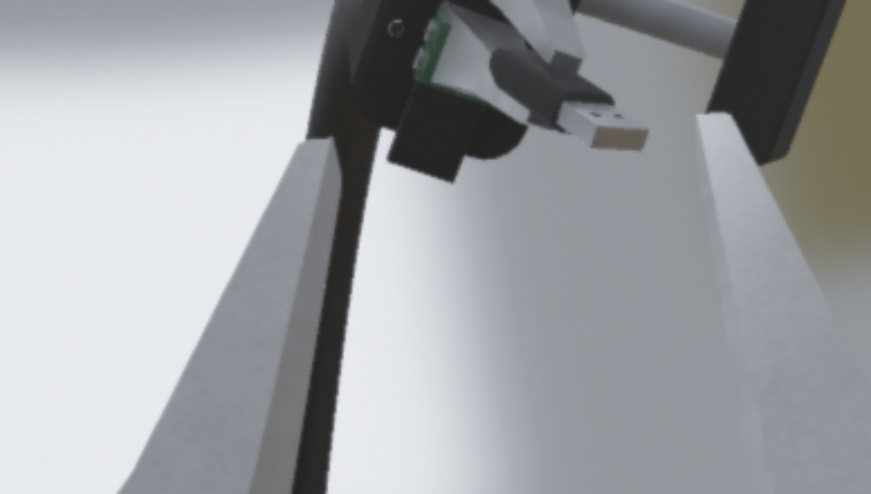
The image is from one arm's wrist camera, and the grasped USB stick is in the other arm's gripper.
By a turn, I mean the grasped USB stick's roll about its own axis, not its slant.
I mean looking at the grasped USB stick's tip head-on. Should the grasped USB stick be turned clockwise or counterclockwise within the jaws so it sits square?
clockwise

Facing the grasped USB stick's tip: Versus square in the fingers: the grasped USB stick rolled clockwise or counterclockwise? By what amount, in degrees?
counterclockwise, 8.2 degrees

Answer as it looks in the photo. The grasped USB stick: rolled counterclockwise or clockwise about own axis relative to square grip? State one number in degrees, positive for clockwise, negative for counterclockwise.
-8.2
